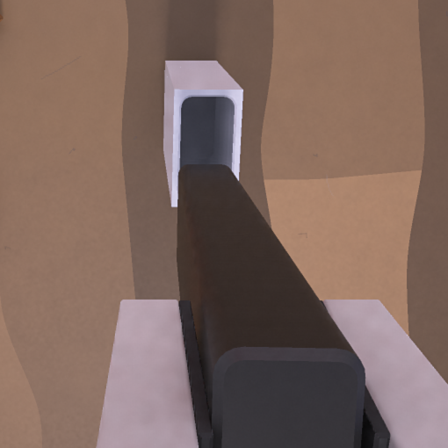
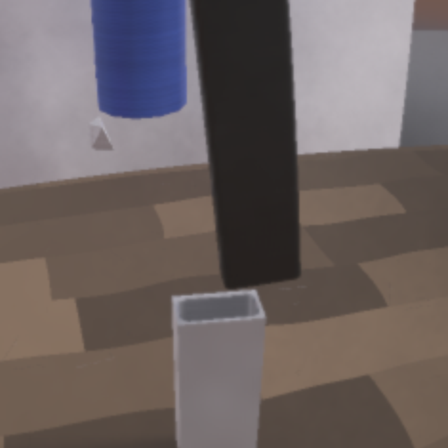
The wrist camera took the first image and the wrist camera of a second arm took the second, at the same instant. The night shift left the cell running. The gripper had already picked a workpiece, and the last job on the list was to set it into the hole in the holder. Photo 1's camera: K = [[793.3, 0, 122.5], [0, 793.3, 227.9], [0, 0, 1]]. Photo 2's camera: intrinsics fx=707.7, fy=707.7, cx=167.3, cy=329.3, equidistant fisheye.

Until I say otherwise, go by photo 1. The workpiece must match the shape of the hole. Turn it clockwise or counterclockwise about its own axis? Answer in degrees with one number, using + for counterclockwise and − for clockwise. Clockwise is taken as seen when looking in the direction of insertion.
0
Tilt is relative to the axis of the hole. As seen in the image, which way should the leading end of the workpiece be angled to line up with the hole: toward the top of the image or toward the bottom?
top
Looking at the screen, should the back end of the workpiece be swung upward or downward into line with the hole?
downward
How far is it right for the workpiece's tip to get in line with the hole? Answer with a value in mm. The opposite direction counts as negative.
1.1
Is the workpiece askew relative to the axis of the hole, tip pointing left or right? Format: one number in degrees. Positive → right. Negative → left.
1
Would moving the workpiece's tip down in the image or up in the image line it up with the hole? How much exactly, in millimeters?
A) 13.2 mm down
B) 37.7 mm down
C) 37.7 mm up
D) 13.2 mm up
D
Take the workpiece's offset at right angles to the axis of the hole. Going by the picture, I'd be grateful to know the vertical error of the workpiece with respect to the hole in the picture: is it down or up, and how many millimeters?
Down, 13.2 mm
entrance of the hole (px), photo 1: (206, 149)
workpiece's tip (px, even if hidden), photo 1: (203, 217)
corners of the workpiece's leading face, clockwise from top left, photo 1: (181, 167), (228, 167), (225, 266), (179, 265)
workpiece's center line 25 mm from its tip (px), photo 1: (211, 241)
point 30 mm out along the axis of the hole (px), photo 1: (218, 180)
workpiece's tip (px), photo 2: (260, 275)
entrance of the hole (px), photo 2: (218, 306)
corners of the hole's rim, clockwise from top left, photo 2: (177, 299), (251, 293), (259, 314), (182, 321)
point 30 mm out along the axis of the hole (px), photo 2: (219, 224)
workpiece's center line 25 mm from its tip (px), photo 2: (255, 206)
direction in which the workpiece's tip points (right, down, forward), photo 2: [0.13, 0.77, 0.63]
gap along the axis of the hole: 11.6 mm
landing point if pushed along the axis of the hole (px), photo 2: (258, 305)
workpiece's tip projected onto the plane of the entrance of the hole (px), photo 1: (200, 203)
